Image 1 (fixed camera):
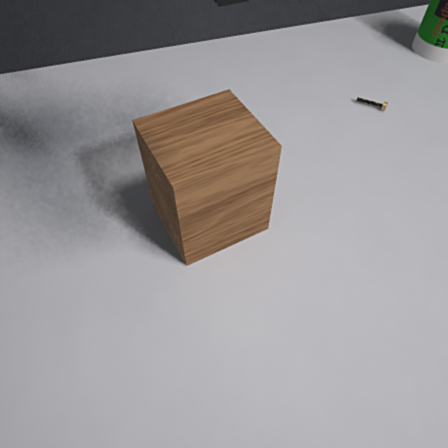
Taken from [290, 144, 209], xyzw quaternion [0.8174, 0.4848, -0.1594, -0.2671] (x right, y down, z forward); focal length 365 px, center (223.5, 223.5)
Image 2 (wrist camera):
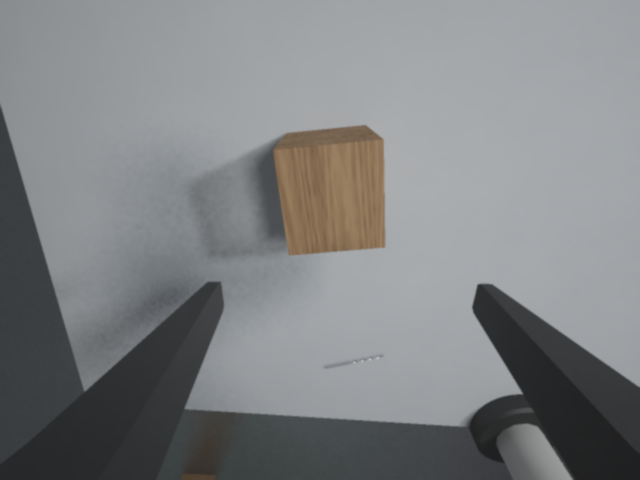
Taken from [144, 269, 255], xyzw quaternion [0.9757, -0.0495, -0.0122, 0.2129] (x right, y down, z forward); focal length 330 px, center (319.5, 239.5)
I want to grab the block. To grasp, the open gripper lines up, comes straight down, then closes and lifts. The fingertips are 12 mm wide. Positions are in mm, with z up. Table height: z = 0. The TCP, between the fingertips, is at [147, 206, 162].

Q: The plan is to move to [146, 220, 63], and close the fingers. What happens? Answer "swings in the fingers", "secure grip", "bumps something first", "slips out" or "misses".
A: secure grip

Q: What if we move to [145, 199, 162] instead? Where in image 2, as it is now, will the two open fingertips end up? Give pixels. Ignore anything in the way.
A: [222, 309] and [468, 311]

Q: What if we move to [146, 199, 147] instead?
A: [234, 285] and [454, 287]

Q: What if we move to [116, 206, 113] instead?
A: [187, 241] and [365, 242]

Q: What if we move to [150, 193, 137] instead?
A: [252, 284] and [454, 285]

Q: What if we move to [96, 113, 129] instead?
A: [186, 408] and [340, 409]

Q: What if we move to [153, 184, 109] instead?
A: [271, 268] and [437, 270]
